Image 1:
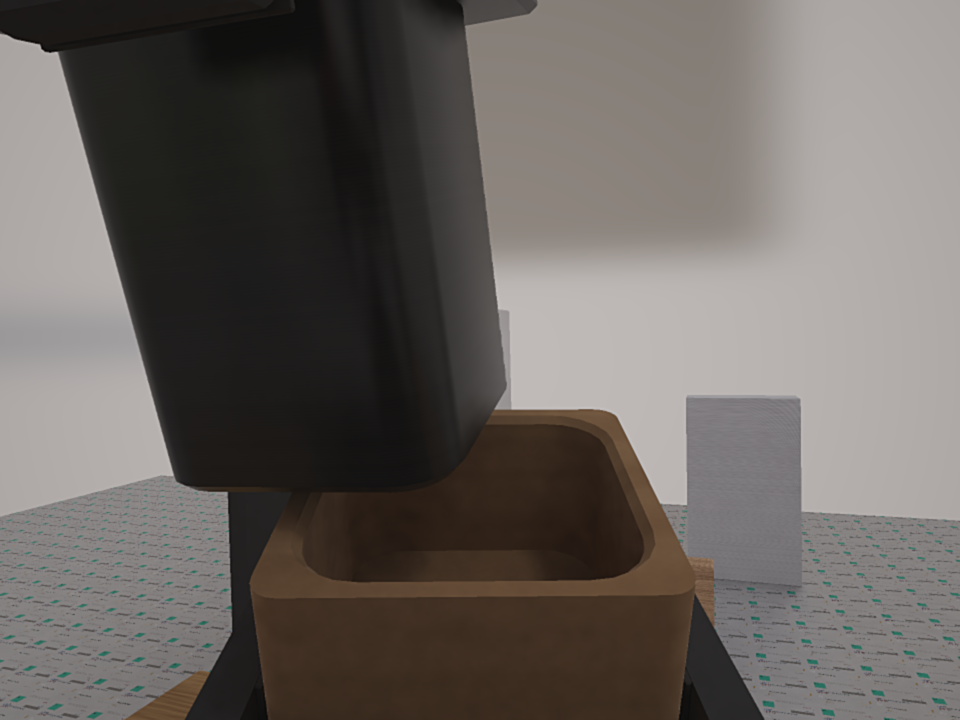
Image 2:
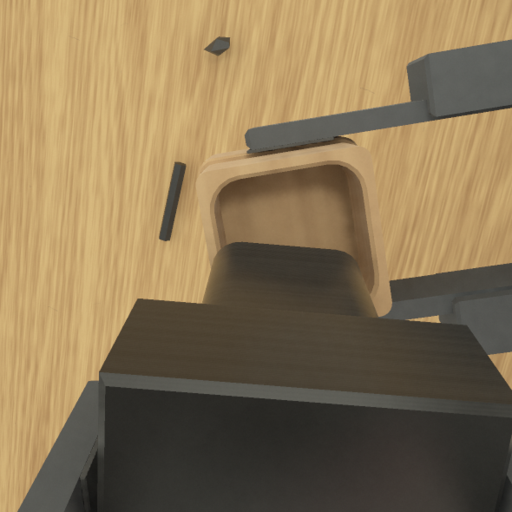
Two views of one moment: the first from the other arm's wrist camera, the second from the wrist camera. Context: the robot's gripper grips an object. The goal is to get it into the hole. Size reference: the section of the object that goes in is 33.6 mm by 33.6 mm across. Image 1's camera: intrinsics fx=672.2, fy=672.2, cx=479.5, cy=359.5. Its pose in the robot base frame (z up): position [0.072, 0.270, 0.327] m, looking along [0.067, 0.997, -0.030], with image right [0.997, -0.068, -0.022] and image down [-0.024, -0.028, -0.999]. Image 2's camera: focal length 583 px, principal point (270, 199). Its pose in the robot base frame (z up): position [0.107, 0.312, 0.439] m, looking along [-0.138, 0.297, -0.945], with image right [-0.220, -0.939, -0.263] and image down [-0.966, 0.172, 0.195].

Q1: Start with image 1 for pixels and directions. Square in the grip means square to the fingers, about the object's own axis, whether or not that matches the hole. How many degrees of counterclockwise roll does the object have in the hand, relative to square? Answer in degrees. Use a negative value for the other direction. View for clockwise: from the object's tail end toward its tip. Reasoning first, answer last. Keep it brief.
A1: Across its tip, its midline runs from (247, 433) to (479, 429)
Square in the fingers, that would run from (239, 440) to (482, 422)
So it's rolled about 7° clockwise
Answer: -7
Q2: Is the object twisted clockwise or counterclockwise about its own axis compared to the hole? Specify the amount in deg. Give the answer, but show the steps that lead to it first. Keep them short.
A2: Across its tip, its midline runs from (247, 433) to (479, 429)
Matched to the hole, that would run from (234, 446) to (483, 416)
So it's rolled about 14° clockwise
Answer: 14 deg clockwise
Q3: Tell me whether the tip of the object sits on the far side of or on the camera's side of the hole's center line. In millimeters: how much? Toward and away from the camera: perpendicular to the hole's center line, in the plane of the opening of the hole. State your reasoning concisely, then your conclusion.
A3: Image 1: tip at (358, 431), hole at (473, 480)
Image 2: tip at (282, 312), hole at (295, 245)
Let g be the gap along the axis, d the offset away from image 1's camera, and s the offset to the right in image 1
s ≈ -13.6 mm
In image 1 it looks 6.0 mm out along the axis: 0.87 g + 0.49 d + 0.05 s = 6.0
In image 2 it looks -8.3 mm across the axis (right is positive): -1.0 d + 0.09 s = -8.3
Solving: g = 3.7 mm, d = 7.1 mm
Answer: 7.1 mm to the far side
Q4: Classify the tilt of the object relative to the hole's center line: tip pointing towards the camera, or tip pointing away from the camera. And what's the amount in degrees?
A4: 4 deg towards
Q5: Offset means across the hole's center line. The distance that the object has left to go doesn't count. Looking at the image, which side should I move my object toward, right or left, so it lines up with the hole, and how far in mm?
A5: Right, 13.6 mm
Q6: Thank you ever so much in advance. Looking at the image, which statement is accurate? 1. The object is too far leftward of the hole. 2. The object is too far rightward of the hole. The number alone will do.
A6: 1
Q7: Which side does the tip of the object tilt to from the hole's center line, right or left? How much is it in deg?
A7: 7 deg right
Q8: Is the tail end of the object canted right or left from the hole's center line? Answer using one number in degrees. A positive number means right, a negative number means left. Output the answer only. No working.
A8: -7
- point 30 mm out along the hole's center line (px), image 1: (472, 221)
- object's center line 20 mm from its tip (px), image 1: (328, 271)
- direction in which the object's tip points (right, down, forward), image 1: [0.12, 0.95, 0.28]
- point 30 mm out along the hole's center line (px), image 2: (308, 280)
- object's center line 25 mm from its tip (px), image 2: (284, 370)
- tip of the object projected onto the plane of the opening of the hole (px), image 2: (281, 307)
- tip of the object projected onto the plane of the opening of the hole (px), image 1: (359, 457)
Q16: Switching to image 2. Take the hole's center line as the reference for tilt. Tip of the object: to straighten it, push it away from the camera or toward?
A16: Away
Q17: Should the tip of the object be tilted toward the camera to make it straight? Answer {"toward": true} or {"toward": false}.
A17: {"toward": false}
